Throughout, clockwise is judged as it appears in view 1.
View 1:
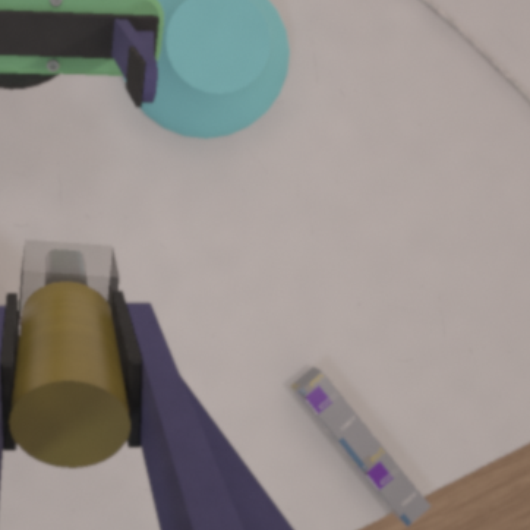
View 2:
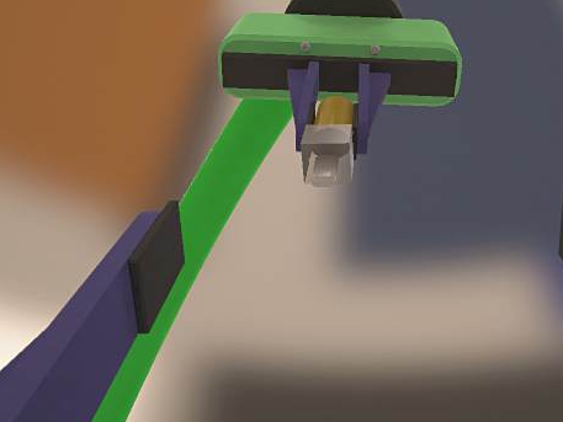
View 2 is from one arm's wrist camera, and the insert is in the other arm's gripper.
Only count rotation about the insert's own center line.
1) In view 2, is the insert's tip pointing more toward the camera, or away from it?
Toward
